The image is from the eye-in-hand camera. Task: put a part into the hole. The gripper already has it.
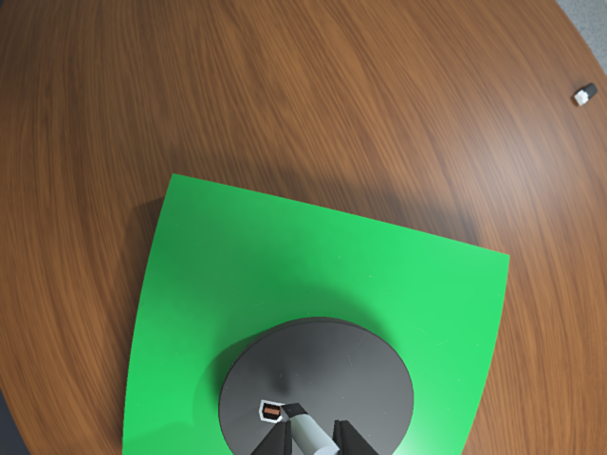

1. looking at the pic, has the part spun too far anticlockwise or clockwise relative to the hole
anticlockwise
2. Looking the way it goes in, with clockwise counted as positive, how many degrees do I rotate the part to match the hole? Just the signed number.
+13
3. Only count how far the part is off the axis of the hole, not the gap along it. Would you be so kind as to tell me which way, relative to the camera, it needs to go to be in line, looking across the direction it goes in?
Away from the camera
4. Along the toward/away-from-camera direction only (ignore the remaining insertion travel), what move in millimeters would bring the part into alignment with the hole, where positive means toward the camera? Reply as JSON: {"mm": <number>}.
{"mm": -4.0}
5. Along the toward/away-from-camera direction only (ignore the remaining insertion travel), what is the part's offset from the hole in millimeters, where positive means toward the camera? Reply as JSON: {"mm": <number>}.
{"mm": 4.0}
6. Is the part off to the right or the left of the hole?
It's off to the right.
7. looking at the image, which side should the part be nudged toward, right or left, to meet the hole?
left
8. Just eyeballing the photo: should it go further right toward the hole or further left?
It should go further left.
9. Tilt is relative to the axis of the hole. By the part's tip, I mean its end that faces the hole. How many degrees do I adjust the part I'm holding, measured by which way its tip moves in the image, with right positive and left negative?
18°
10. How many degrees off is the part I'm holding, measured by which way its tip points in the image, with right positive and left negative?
-18°
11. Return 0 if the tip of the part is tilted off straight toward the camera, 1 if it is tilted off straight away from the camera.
0
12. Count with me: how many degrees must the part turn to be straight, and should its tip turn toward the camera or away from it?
4 degrees, away from the camera.
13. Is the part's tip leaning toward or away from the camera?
It's leaning toward the camera.
